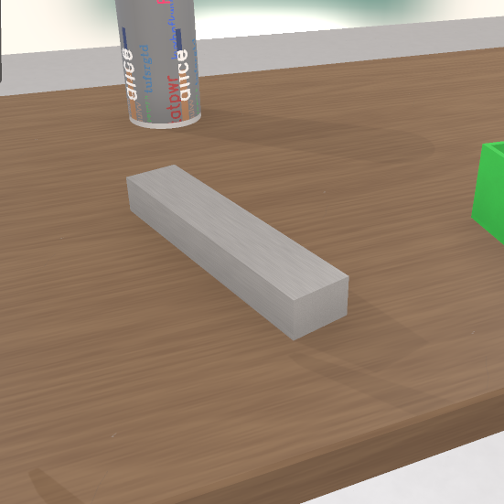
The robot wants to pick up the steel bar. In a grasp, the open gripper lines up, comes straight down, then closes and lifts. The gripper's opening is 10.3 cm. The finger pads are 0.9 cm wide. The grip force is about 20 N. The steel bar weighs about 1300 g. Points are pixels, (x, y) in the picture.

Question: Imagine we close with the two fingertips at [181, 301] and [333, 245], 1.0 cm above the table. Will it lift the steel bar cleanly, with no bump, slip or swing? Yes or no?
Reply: No
